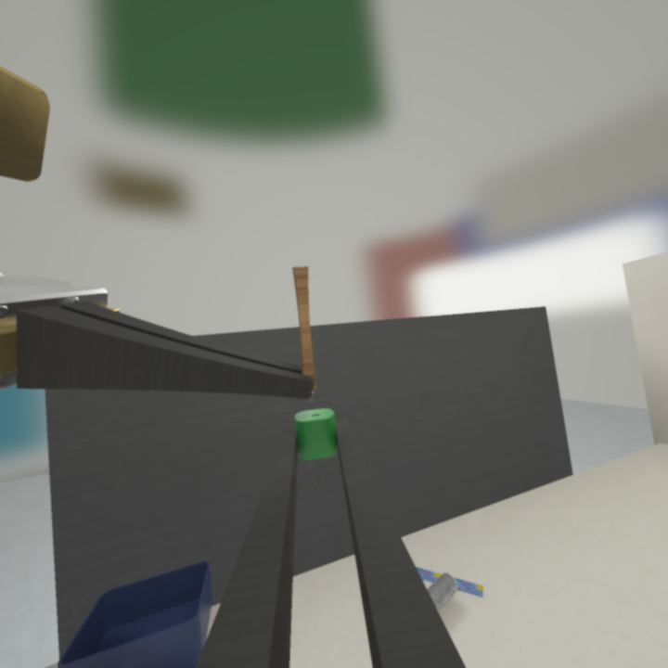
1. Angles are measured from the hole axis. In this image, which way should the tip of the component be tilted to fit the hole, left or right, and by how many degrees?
Right, 2 degrees
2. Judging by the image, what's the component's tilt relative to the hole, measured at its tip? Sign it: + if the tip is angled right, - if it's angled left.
-2°
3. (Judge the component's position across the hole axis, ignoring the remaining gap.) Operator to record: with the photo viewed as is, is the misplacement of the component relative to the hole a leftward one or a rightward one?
Leftward
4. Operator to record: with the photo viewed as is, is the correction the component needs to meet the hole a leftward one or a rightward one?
Rightward
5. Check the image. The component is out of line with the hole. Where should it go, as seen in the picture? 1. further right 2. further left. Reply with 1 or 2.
1
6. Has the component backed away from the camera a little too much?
Yes
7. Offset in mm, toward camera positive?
-5.0 mm
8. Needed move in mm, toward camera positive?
5.0 mm
